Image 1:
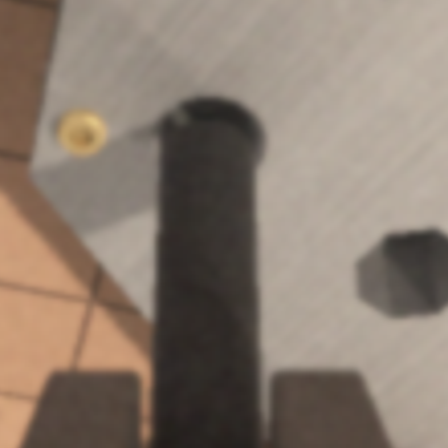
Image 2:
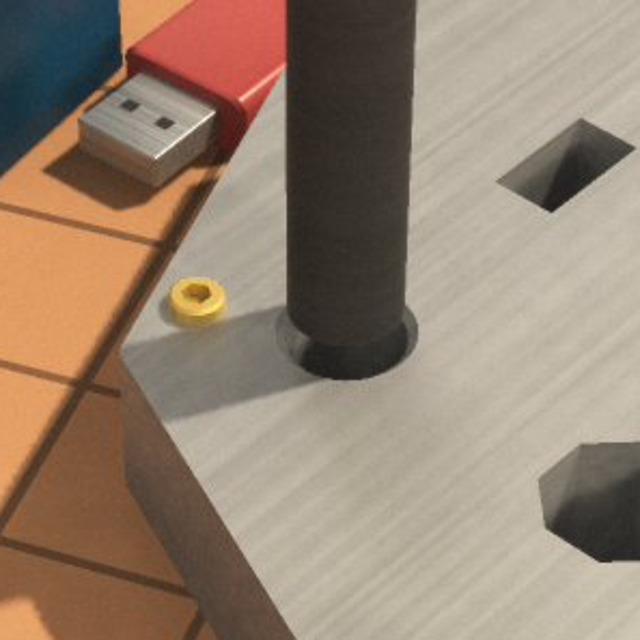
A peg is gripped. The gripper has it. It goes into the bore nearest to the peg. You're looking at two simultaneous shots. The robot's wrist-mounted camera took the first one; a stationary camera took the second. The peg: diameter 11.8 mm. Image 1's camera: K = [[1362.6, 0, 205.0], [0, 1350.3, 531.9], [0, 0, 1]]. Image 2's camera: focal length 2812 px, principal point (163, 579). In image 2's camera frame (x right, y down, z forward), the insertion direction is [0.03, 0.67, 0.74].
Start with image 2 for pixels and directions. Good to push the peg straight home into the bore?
Yes. It's lined up and straight, so guide it straight in.
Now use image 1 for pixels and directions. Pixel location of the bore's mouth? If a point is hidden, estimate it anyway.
(208, 144)
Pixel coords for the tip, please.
(207, 161)
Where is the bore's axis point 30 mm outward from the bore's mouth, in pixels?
(208, 309)
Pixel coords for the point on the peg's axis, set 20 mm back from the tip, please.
(206, 269)
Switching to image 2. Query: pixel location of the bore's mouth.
(346, 331)
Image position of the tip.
(345, 305)
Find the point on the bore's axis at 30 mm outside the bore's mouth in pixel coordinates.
(352, 93)
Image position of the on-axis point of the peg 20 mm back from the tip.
(348, 148)
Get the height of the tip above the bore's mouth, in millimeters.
3.4 mm
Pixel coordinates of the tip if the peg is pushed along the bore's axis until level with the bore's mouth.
(345, 330)
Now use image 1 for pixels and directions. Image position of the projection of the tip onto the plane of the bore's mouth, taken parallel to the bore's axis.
(207, 144)
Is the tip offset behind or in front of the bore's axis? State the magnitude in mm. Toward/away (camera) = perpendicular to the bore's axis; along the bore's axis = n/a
0.0 mm
